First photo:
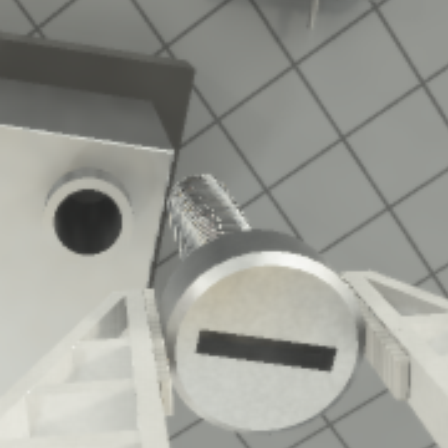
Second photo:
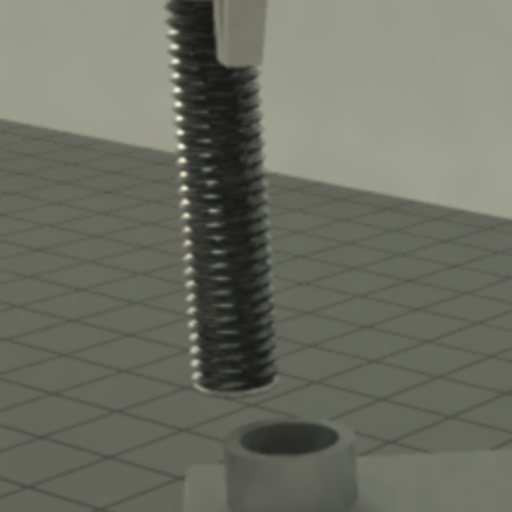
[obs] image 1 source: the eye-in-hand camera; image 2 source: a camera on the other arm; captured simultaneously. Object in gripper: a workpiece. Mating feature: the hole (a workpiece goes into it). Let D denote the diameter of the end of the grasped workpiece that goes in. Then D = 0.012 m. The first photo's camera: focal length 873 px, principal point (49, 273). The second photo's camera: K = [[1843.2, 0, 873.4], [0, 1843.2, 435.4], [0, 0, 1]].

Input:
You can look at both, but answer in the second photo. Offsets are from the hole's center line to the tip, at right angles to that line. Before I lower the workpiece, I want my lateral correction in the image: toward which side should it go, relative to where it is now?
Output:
The right.
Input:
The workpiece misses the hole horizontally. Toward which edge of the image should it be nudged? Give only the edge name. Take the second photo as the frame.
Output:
right
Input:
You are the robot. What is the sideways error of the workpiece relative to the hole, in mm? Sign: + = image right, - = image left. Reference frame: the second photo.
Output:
-6.6 mm
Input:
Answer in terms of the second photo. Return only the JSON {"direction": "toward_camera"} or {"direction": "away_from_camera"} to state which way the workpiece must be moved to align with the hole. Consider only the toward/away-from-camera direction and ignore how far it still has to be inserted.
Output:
{"direction": "toward_camera"}
